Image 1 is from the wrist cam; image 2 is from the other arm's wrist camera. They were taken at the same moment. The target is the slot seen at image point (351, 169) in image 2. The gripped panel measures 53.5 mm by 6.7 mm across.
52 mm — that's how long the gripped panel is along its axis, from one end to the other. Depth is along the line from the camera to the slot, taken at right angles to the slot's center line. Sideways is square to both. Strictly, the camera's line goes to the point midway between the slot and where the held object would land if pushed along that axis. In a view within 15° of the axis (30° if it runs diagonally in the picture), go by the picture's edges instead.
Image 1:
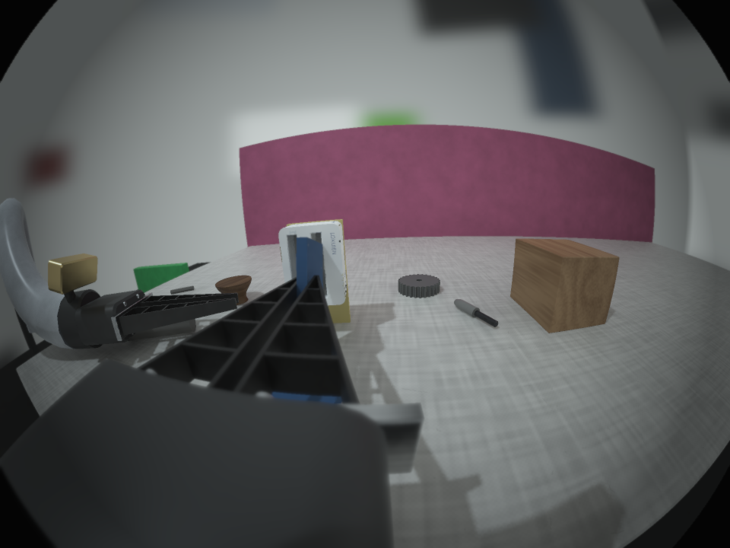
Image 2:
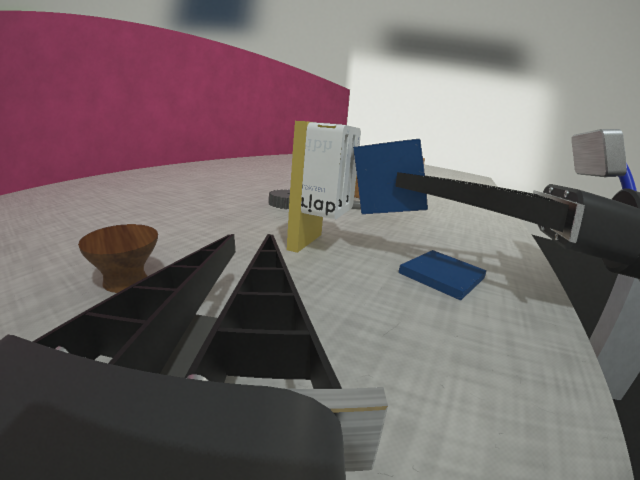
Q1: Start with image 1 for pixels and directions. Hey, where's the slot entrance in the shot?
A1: (319, 266)

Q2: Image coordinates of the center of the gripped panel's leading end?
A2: (318, 277)

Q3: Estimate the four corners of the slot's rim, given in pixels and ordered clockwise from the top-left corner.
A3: (310, 233), (320, 232), (327, 297), (317, 297)

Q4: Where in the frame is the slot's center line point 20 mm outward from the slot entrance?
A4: (314, 273)

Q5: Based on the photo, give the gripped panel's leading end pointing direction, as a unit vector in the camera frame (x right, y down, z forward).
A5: [0.02, -0.03, 1.00]

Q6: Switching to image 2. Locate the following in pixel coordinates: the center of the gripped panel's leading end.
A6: (358, 180)

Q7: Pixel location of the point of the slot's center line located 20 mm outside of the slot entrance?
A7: (375, 173)

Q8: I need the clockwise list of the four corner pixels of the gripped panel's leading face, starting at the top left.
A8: (353, 146), (355, 147), (363, 213), (361, 214)

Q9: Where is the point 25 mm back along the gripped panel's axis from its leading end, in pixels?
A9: (389, 177)

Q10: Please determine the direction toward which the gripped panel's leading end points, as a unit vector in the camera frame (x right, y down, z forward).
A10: [-0.90, 0.05, 0.42]

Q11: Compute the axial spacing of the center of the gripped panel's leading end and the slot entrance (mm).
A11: 7

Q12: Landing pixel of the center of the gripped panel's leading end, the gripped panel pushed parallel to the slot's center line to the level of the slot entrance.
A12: (350, 179)

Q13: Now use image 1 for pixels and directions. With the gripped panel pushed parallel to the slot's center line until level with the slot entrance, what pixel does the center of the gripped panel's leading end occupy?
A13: (320, 275)

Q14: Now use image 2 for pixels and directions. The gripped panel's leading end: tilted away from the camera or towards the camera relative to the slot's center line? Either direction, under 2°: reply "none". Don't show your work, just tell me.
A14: away

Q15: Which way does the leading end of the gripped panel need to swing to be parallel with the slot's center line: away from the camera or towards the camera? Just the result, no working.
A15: towards

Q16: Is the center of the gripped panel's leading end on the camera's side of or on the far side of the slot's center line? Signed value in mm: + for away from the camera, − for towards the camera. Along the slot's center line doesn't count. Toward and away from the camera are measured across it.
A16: +1

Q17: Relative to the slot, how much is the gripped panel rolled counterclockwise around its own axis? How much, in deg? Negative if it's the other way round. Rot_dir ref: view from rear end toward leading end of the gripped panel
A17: -3

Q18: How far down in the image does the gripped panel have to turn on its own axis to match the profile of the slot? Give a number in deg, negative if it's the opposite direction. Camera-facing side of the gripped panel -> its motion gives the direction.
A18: +3

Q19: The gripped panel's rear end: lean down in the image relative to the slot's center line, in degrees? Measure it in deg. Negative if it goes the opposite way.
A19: -15

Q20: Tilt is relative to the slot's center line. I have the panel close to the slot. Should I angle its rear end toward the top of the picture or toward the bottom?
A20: Bottom

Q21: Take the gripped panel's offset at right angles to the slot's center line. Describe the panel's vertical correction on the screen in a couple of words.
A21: Move it up

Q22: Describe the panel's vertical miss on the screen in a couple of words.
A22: Too far down
